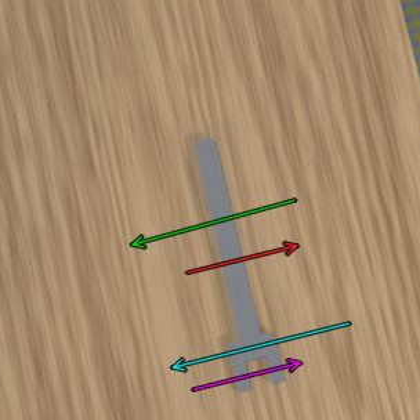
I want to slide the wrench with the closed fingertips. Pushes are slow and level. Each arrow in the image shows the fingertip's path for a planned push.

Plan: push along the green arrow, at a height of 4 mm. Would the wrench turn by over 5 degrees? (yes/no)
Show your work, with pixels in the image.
The push goes from (294, 200) to (132, 244).
In the image, it goes mostly left.
The center of mass is at (235, 273).
The push's line passes above the center of mass.
Pushing left, above the center of mass, turns it counterclockwise.
Answer: yes
